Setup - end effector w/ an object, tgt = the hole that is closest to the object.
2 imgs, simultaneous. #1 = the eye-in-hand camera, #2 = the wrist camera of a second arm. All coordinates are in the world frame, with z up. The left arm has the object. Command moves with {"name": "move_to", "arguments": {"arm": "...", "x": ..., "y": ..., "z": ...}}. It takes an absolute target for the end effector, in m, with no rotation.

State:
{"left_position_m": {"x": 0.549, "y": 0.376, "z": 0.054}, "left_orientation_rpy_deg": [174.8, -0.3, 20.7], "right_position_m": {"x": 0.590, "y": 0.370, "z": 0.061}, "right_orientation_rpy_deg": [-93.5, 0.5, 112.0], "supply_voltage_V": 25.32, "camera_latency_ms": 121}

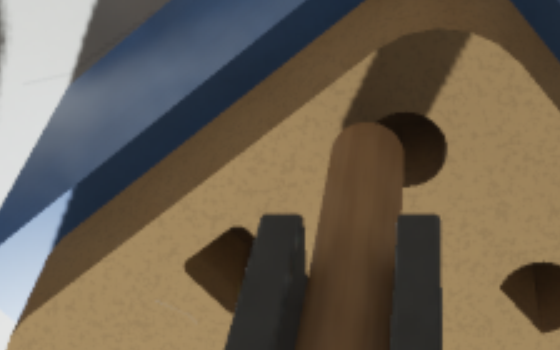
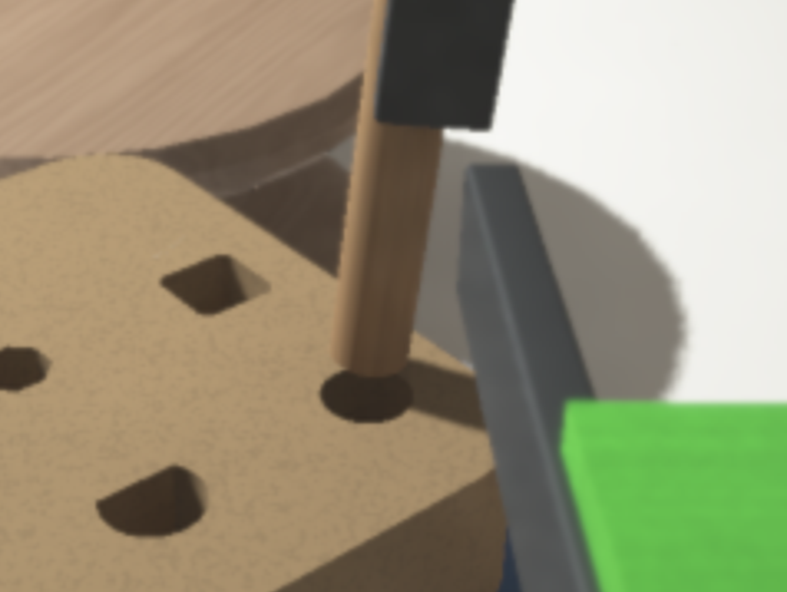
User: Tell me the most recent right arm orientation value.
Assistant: [-93.5, 0.5, 112.0]

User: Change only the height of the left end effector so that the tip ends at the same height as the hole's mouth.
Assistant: {"name": "move_to", "arguments": {"arm": "left", "x": 0.549, "y": 0.376, "z": 0.052}}

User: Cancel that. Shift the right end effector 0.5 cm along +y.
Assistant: {"name": "move_to", "arguments": {"arm": "right", "x": 0.590, "y": 0.375, "z": 0.061}}
